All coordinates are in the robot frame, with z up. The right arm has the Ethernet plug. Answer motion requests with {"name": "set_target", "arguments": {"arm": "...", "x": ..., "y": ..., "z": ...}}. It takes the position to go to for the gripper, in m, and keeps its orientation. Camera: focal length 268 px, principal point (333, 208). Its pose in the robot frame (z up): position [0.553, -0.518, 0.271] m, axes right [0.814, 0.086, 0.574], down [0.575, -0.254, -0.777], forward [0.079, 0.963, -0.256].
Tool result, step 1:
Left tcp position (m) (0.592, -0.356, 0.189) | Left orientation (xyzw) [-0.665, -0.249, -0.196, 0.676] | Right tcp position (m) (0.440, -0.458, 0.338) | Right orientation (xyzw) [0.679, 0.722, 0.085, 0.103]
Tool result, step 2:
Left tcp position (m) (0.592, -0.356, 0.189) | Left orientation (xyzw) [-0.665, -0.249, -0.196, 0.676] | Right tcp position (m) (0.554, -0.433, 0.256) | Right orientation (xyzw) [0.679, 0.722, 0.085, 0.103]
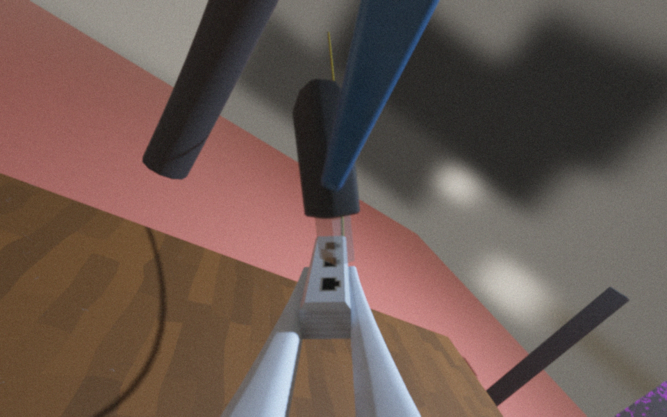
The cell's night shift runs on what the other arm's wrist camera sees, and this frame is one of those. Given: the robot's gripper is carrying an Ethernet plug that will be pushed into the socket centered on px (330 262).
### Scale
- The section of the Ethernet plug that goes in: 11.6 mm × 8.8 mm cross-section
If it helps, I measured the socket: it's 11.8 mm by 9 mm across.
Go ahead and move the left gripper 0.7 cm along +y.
{"name": "set_target", "arguments": {"arm": "left", "x": 0.592, "y": -0.349, "z": 0.189}}
